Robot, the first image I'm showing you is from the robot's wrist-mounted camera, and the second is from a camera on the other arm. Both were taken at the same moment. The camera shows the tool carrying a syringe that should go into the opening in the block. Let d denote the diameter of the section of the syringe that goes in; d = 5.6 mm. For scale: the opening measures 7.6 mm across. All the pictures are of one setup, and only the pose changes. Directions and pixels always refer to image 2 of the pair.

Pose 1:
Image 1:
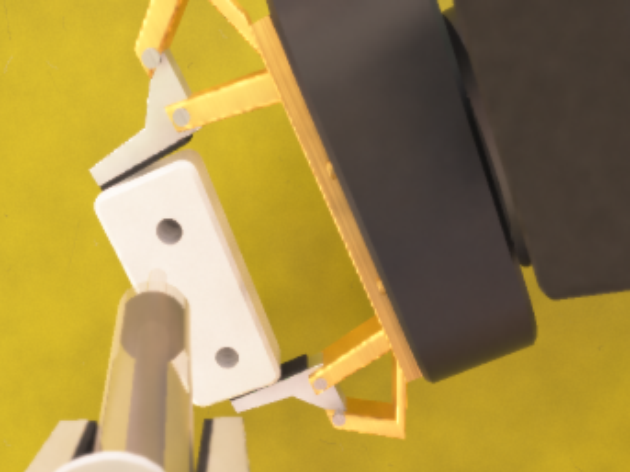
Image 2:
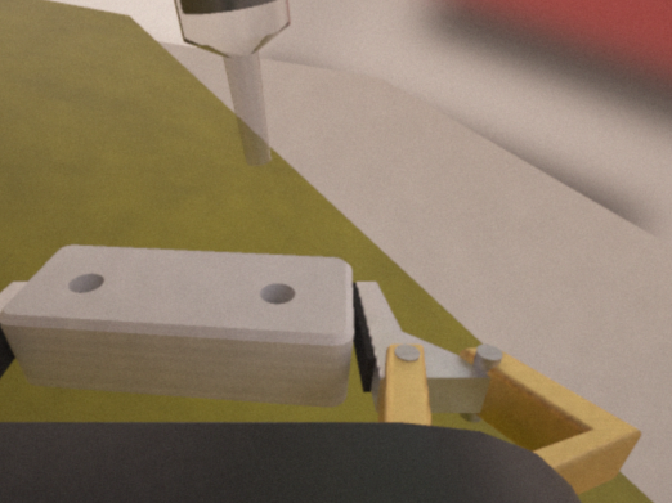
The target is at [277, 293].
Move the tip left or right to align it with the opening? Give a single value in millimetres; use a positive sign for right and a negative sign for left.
3.0
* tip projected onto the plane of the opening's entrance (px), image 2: [263, 290]
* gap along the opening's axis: 28.4 mm

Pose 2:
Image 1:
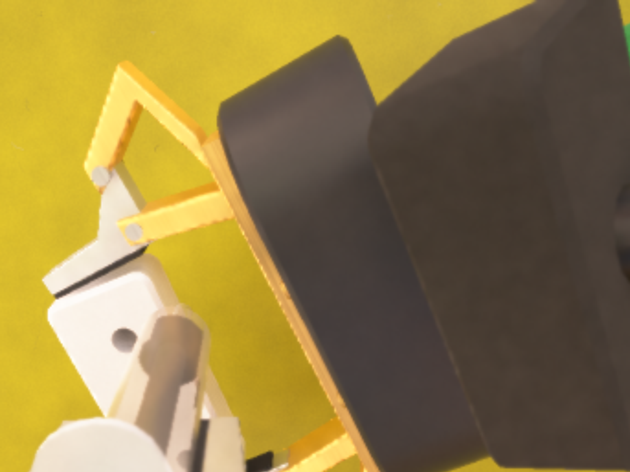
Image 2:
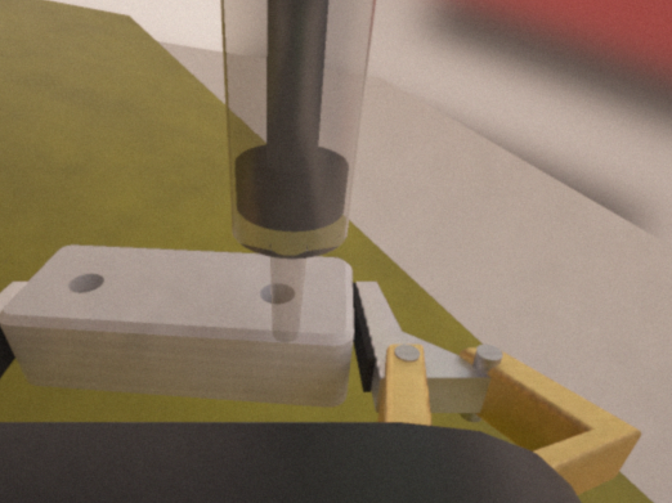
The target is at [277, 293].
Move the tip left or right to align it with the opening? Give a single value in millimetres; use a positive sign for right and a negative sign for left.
-1.5
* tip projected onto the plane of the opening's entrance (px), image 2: [285, 359]
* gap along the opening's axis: 6.1 mm

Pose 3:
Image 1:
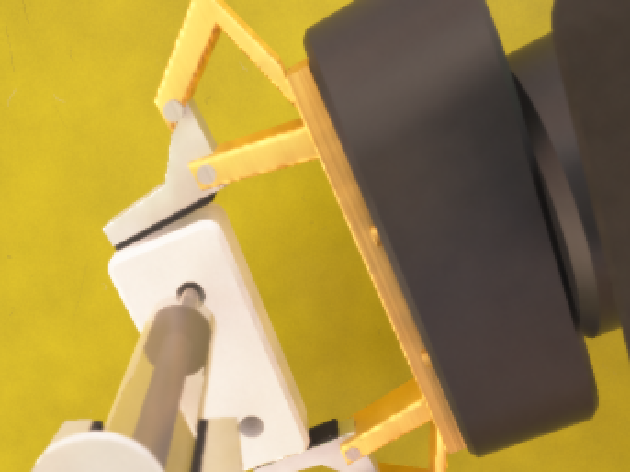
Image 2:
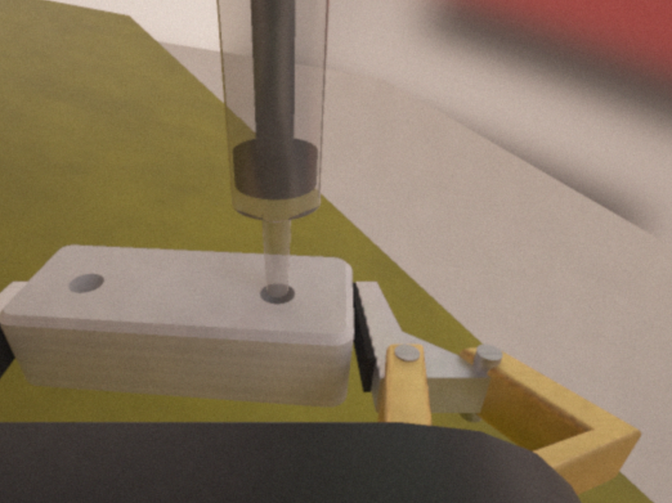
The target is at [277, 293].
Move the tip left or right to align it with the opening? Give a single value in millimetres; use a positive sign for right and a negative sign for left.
0.0
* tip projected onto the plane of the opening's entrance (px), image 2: [277, 293]
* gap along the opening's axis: 0.6 mm

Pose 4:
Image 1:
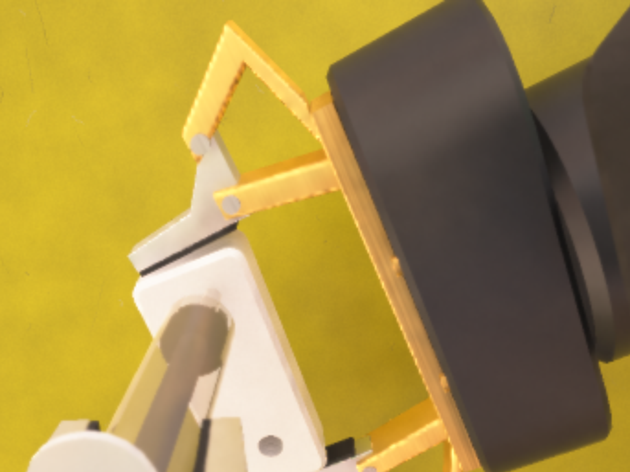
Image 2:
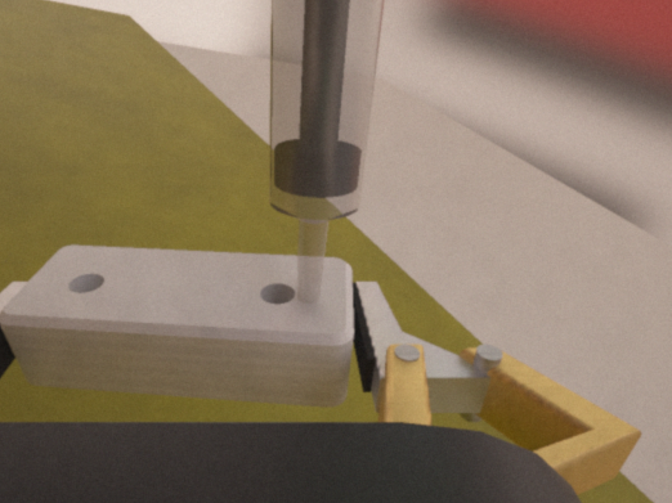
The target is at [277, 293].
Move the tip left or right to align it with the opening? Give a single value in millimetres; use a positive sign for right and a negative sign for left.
-6.5
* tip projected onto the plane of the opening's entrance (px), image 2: [308, 302]
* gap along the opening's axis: 1.3 mm

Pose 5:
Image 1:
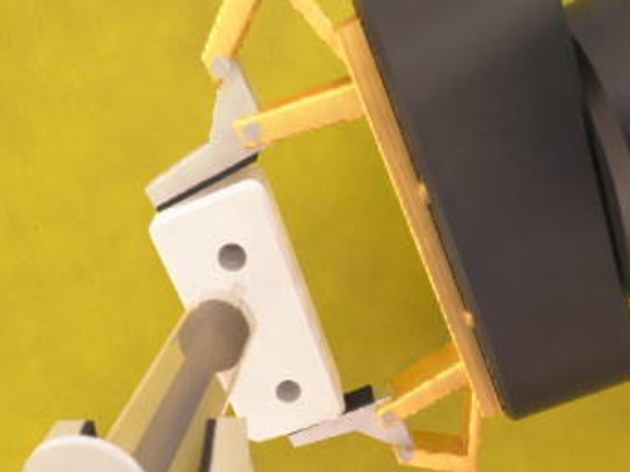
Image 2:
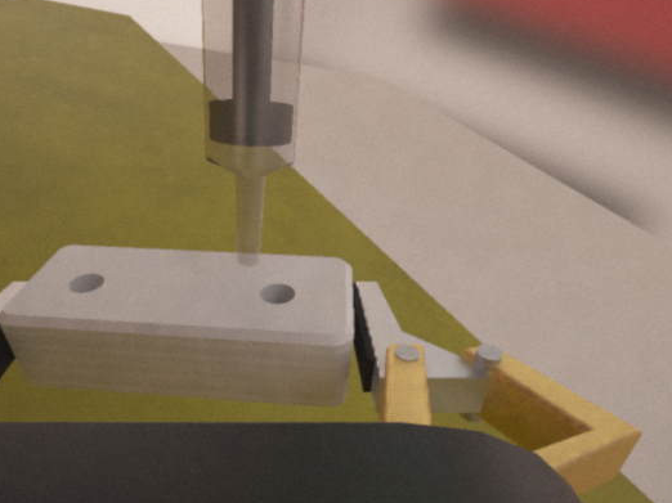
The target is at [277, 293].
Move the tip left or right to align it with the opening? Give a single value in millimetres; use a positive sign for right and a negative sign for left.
5.8
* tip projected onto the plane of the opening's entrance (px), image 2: [250, 290]
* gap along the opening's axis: 7.4 mm

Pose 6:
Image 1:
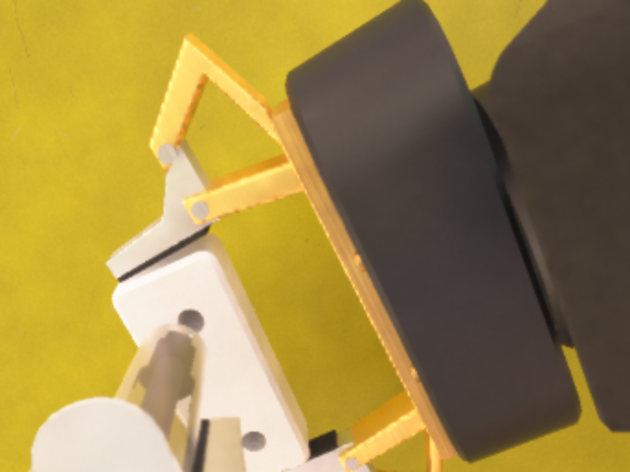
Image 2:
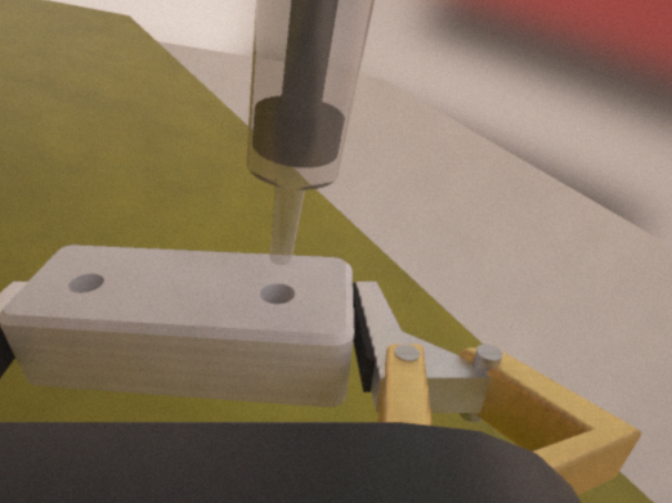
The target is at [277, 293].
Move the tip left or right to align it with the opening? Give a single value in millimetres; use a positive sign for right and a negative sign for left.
-0.8
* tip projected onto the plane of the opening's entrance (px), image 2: [280, 288]
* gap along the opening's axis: 7.6 mm
